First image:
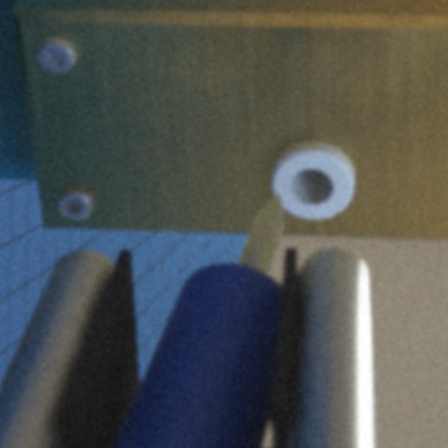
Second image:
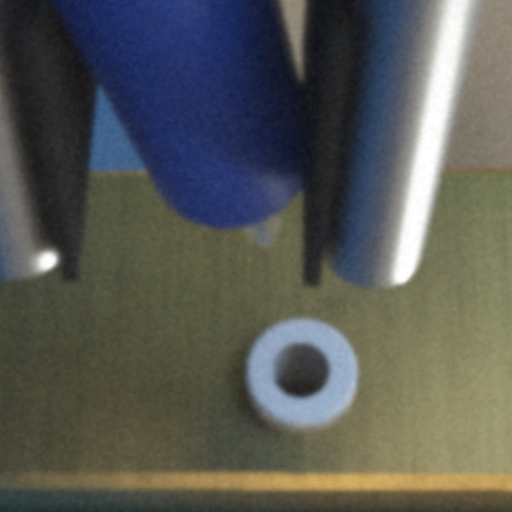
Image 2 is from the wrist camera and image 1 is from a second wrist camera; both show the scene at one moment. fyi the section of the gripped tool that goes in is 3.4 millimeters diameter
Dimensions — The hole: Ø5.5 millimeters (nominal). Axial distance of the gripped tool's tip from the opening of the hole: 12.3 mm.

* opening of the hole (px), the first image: (312,186)
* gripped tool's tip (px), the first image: (278,196)
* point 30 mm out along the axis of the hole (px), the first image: (287,355)
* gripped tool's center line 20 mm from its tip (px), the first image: (235,317)
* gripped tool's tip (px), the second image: (269,246)
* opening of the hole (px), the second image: (300,370)
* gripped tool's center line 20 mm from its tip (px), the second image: (229,145)
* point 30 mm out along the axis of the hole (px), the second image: (295,240)
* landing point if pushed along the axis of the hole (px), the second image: (273,297)
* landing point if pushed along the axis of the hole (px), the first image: (289,137)
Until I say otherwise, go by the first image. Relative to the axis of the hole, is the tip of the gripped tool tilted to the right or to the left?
right
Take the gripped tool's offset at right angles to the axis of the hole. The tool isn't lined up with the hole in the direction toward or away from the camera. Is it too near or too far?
Too near
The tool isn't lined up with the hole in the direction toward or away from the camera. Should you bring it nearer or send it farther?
Farther
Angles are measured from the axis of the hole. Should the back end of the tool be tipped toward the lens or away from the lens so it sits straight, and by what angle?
Toward the lens, 3°
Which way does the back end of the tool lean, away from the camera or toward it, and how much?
Away from the camera, 3 degrees.
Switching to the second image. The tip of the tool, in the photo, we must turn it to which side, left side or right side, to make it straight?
left
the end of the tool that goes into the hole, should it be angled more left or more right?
left
